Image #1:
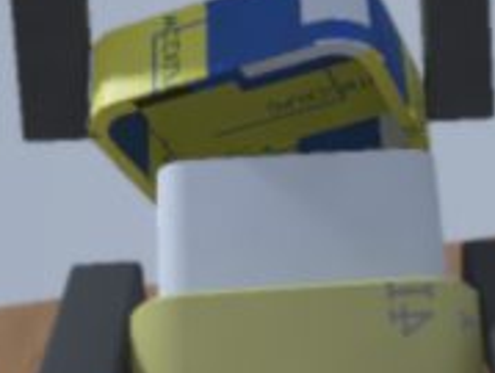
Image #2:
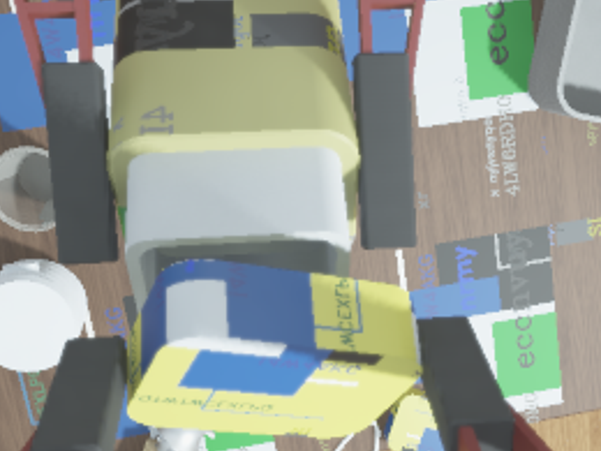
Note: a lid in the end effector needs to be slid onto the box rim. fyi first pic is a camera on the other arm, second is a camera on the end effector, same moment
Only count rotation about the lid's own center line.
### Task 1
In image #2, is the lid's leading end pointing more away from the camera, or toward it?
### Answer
away
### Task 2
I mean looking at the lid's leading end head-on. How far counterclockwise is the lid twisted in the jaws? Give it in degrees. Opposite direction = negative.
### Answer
21
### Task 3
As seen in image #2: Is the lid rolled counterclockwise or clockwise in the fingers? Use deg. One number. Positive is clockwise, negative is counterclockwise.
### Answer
21
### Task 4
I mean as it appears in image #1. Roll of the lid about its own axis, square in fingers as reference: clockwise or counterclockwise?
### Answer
counterclockwise
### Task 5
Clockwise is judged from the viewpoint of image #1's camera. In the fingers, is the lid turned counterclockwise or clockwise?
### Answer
counterclockwise
